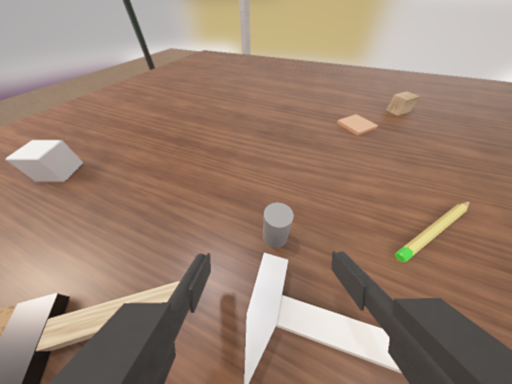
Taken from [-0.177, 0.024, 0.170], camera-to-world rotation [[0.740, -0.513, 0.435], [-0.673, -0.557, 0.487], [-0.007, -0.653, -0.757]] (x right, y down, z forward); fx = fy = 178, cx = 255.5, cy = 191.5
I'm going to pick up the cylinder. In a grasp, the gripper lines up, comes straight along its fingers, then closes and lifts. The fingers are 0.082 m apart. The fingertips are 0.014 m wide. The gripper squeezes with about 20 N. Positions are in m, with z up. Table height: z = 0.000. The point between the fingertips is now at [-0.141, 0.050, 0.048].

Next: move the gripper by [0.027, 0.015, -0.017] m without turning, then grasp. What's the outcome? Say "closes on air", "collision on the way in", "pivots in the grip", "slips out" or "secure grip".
slips out

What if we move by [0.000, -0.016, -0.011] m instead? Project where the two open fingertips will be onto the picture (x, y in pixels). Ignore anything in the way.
[226, 285] and [346, 283]

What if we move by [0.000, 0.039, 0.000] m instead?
[183, 224] and [287, 223]

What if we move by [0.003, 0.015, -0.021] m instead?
[209, 254] and [309, 253]

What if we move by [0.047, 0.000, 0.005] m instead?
[261, 217] and [367, 216]

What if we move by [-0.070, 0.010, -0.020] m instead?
[112, 337] and [244, 335]

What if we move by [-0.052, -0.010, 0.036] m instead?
[88, 342] and [307, 338]

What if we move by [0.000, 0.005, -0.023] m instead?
[213, 267] and [316, 265]
